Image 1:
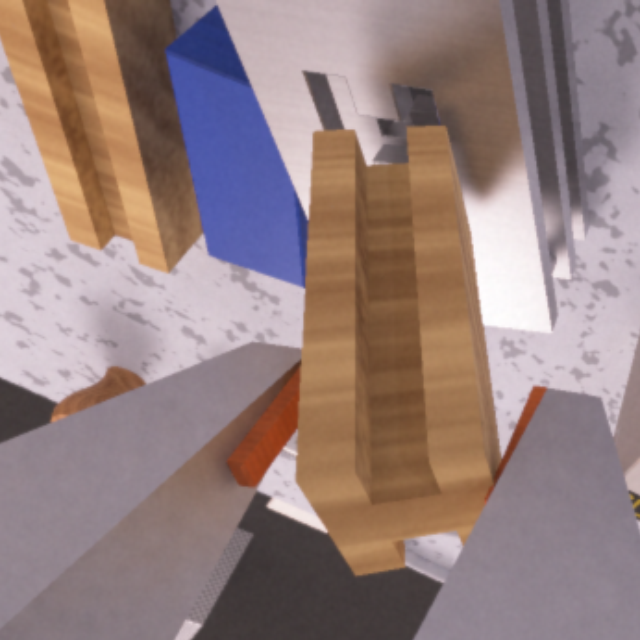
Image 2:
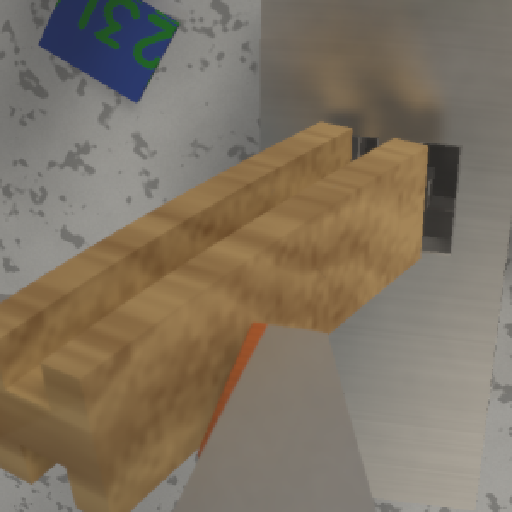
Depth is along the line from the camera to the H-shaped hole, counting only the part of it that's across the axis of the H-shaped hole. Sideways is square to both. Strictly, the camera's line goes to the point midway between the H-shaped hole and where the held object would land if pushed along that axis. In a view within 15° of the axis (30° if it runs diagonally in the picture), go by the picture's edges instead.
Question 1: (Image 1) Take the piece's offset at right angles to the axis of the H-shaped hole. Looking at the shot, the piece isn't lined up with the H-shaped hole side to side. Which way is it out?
Right

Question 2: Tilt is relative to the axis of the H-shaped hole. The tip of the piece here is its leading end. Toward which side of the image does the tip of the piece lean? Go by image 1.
Left

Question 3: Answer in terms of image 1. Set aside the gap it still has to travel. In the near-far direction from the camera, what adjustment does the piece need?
Move it nearer the camera.

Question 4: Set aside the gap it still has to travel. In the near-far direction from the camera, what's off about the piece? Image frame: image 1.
It's too far from the camera.

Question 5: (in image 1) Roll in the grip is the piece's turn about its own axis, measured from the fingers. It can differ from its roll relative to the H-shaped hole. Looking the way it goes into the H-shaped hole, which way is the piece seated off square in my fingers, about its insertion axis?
Counterclockwise
